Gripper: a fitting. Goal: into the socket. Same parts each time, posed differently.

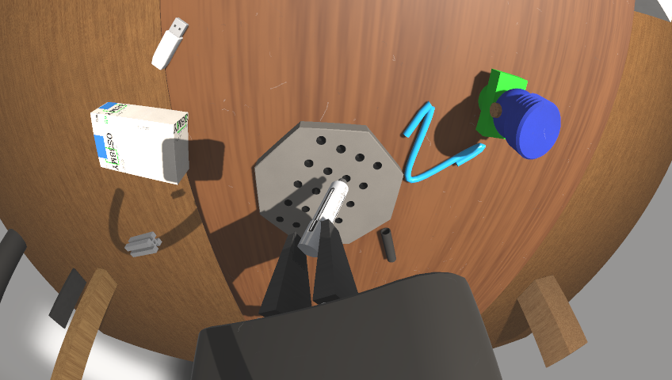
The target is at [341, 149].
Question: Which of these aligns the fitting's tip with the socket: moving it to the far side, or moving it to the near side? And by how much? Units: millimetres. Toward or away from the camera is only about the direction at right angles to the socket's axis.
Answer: Near side, 12.6 mm
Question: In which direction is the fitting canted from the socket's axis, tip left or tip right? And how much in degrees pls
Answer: Right, 24.6°
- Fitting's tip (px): [342, 181]
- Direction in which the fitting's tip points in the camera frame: [0.35, -0.70, 0.62]

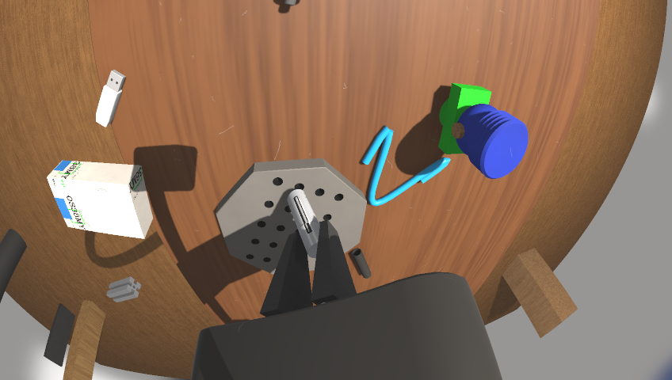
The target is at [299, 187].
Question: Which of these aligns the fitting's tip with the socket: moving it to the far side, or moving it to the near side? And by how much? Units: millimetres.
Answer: Near side, 2.6 mm
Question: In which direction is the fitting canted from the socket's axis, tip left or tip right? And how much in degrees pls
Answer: Left, 9.8°
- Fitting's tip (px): [293, 192]
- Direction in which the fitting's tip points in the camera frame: [-0.36, -0.56, 0.75]

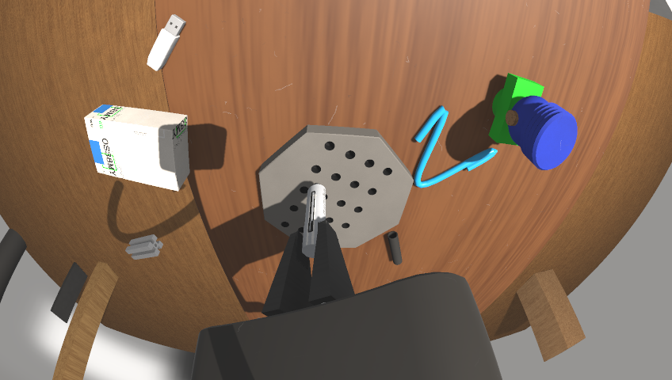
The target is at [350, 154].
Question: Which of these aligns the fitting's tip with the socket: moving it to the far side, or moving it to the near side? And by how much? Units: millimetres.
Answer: Near side, 19.1 mm
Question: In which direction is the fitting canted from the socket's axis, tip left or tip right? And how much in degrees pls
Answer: Right, 1.3°
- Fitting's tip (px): [316, 186]
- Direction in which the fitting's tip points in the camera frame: [-0.02, -0.65, 0.76]

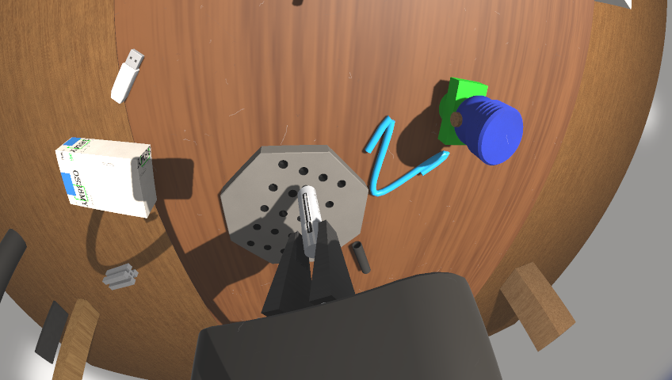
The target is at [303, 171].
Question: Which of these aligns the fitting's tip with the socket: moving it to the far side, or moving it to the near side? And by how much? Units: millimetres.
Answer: Near side, 7.2 mm
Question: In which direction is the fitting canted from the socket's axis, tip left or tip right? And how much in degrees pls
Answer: Left, 0.1°
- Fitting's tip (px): [305, 188]
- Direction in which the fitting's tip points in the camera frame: [-0.19, -0.62, 0.76]

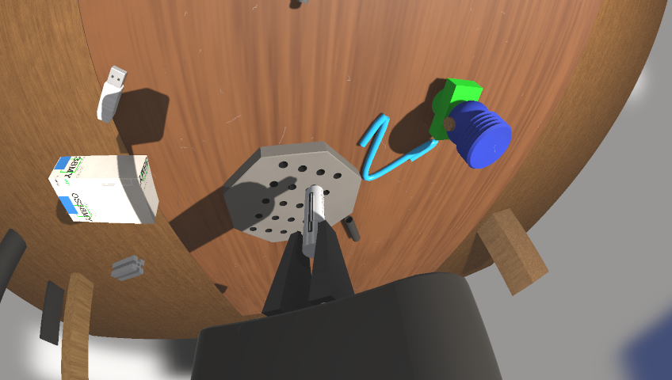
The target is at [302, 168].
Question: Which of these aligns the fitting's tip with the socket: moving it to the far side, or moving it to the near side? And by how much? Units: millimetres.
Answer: Far side, 1.9 mm
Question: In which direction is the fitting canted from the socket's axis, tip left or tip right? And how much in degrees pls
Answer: Right, 10.1°
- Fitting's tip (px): [314, 187]
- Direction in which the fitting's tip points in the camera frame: [-0.06, -0.62, 0.78]

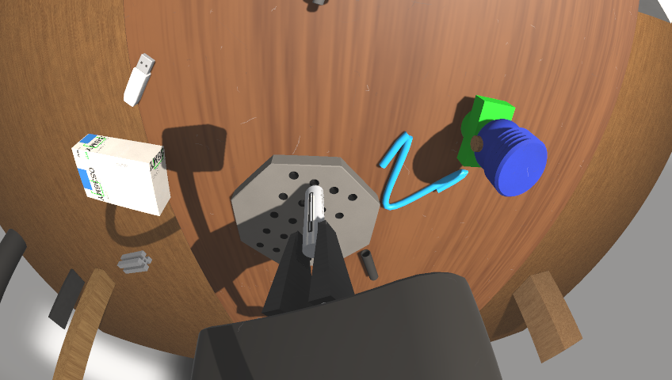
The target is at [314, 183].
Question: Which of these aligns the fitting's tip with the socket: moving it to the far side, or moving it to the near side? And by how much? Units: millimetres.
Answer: 0.0 mm
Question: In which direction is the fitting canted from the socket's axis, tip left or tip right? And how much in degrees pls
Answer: 0.0°
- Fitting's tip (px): [314, 187]
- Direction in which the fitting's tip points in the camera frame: [-0.06, -0.62, 0.78]

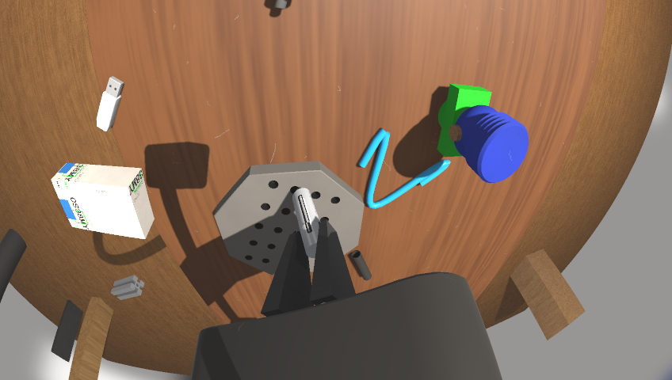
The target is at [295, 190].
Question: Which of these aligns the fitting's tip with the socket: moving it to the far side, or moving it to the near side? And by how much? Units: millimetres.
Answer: Near side, 0.1 mm
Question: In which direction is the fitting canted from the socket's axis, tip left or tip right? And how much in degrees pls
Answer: Left, 6.6°
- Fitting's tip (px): [299, 190]
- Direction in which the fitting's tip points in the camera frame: [-0.28, -0.58, 0.77]

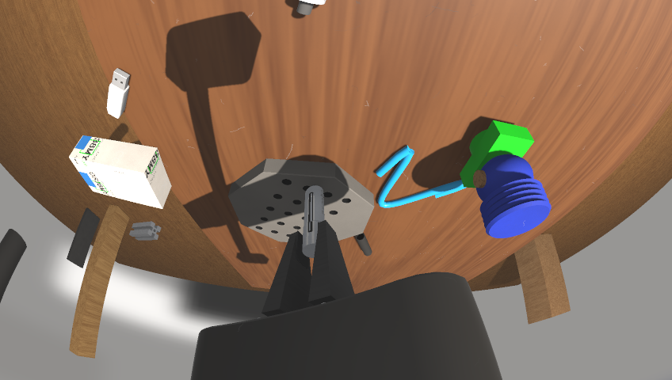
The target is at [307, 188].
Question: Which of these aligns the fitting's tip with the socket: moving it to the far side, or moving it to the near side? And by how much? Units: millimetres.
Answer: Far side, 3.6 mm
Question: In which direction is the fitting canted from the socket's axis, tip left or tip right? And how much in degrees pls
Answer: Left, 2.5°
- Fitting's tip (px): [314, 187]
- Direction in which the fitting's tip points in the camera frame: [-0.06, -0.62, 0.78]
